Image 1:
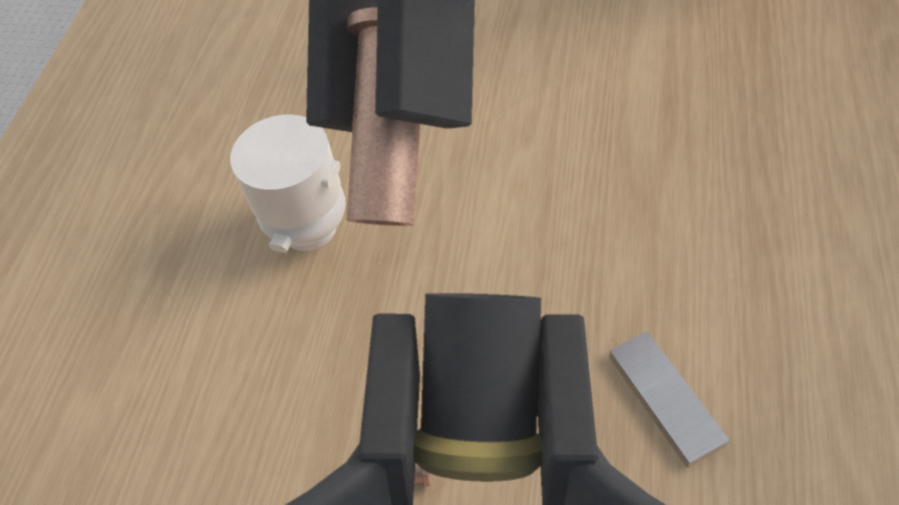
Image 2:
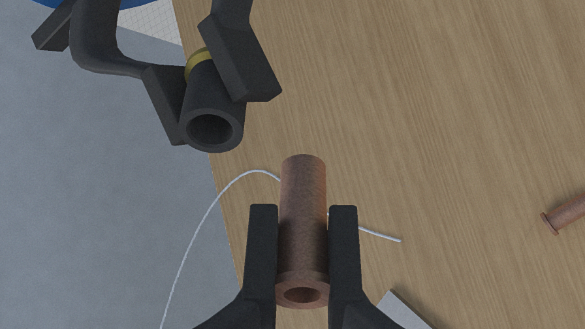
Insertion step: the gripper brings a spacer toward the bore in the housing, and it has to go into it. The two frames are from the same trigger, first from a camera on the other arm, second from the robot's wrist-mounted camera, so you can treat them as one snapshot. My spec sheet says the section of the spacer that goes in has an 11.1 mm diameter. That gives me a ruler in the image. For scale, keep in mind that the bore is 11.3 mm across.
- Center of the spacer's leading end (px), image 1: (380,222)
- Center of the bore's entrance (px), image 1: (483,295)
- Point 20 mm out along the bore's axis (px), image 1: (487,156)
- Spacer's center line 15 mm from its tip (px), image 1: (386,132)
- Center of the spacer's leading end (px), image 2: (303,168)
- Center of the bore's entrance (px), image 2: (210,131)
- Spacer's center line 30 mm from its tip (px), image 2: (302,280)
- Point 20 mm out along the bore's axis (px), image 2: (200,193)
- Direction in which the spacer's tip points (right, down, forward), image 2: [0.01, -0.80, 0.61]
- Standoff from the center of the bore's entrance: 10.7 mm
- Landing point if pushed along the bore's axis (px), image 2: (303,136)
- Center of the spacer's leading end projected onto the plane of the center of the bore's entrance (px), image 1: (377,287)
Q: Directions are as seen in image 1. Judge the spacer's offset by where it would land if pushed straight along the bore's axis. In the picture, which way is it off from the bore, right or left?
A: left
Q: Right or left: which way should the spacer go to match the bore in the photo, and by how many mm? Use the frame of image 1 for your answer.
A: Right, 16.1 mm
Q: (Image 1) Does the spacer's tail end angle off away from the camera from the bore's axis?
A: Yes
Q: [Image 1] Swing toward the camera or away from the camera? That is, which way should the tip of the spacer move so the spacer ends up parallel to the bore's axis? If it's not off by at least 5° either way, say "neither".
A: neither
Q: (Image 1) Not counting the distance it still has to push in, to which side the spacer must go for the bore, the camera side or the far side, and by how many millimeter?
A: To the camera side, 17.7 mm.
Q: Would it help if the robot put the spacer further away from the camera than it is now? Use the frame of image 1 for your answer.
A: No
